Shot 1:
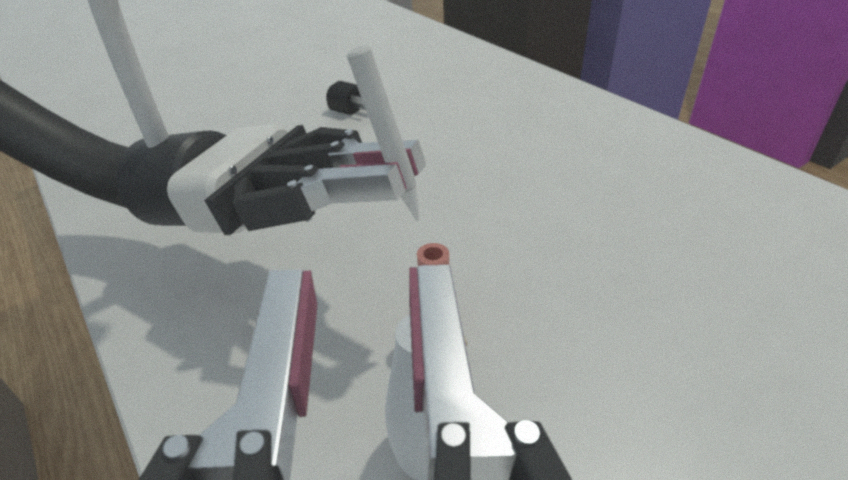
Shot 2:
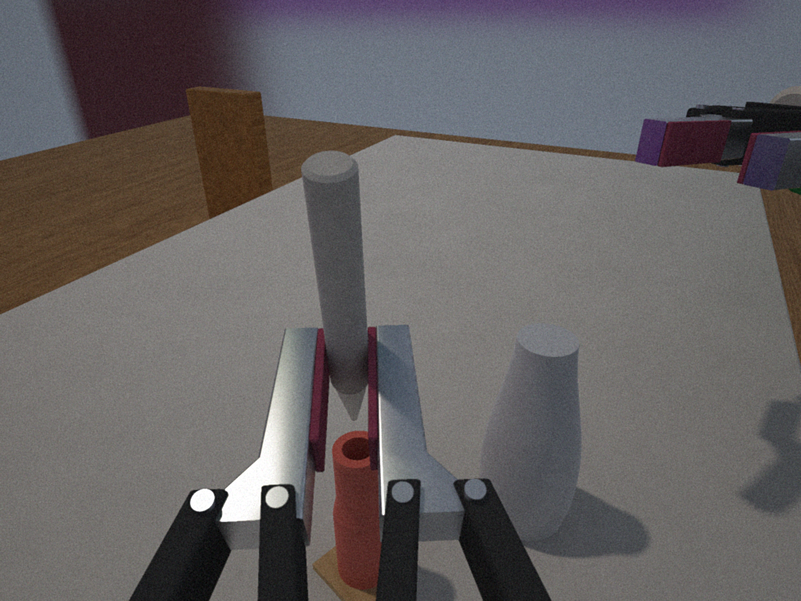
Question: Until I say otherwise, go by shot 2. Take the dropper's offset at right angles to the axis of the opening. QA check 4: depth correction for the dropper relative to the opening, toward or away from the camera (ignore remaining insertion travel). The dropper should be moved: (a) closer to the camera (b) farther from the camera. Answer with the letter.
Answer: b

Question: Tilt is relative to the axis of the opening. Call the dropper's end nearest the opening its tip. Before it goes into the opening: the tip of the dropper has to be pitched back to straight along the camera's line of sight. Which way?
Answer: Toward the lens

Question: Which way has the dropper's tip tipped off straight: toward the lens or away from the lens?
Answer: Away from the lens, by 16°.
